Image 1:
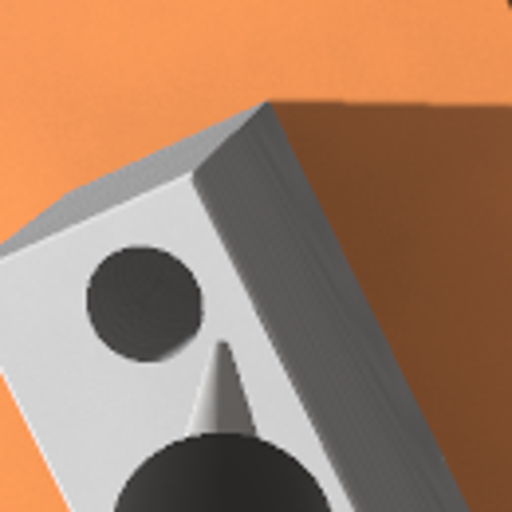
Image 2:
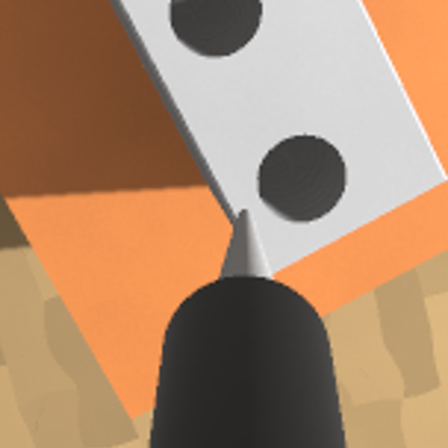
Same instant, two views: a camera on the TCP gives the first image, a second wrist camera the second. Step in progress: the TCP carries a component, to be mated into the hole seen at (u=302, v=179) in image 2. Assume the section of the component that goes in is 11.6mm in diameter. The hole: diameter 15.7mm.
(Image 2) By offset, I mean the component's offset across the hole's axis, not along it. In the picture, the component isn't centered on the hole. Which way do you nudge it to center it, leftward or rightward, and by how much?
Rightward, 14 mm
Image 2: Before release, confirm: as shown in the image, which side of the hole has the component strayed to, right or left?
Left
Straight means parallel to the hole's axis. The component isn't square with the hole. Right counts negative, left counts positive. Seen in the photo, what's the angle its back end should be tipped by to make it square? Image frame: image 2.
-11°
